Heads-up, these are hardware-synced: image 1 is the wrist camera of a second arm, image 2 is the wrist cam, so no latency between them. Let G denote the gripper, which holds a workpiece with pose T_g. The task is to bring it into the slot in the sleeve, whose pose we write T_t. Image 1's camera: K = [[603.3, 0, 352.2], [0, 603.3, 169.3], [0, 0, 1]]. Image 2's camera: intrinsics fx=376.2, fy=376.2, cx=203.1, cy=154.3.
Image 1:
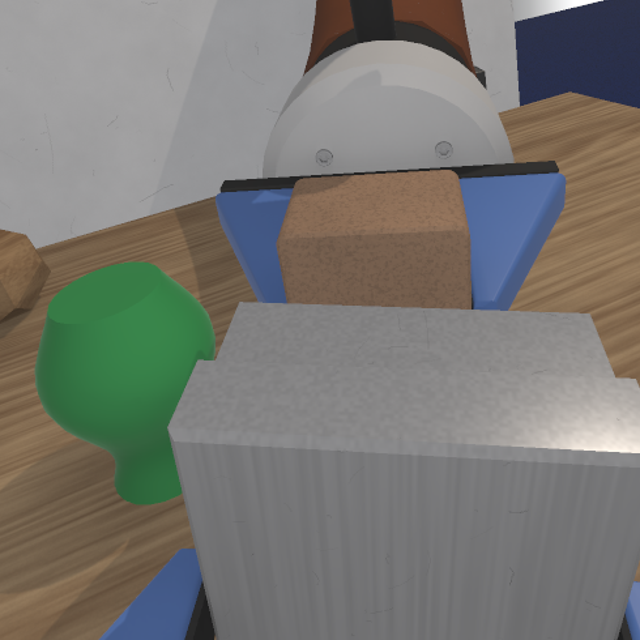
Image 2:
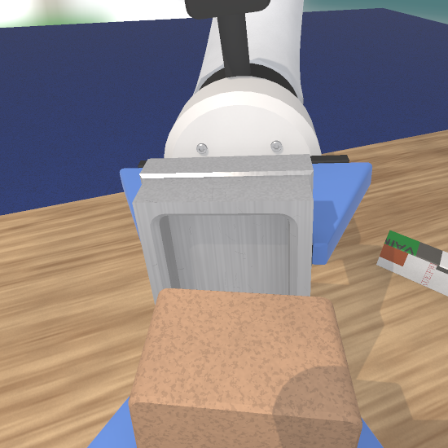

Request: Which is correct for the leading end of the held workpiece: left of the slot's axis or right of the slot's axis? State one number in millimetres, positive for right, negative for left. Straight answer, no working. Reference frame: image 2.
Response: 5
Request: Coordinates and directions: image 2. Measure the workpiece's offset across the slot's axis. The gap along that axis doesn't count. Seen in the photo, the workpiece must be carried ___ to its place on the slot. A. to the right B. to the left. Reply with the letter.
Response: B
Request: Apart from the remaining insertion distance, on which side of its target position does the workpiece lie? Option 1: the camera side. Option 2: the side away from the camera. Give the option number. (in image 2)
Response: 1
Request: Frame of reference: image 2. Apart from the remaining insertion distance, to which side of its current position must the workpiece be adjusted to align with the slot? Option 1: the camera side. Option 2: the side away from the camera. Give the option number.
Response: 2
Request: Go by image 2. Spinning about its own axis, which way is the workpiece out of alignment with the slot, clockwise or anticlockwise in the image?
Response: It's out clockwise.
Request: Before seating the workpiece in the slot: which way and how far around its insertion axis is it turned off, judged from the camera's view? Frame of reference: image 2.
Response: clockwise 4°
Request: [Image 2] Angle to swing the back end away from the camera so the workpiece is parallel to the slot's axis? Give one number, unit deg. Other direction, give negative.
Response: 1
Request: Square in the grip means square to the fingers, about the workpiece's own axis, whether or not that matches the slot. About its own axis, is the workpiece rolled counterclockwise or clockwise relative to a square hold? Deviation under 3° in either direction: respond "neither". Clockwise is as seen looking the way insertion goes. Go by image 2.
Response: neither
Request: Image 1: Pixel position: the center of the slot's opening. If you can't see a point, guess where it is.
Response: x=407, y=477
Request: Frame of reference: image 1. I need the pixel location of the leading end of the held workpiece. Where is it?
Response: x=382, y=350
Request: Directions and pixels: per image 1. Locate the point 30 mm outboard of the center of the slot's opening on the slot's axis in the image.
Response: x=409, y=347
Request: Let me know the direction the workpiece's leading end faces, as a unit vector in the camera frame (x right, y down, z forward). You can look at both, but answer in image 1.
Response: [-0.06, 0.45, -0.89]
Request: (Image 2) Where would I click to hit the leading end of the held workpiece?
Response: x=241, y=378
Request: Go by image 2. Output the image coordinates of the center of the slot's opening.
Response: x=228, y=296
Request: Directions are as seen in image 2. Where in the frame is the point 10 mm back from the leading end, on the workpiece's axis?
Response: x=241, y=424
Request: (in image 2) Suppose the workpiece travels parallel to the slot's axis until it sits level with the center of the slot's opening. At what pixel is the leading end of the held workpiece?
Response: x=245, y=291
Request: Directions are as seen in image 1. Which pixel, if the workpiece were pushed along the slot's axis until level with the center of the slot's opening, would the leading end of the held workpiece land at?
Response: x=374, y=465
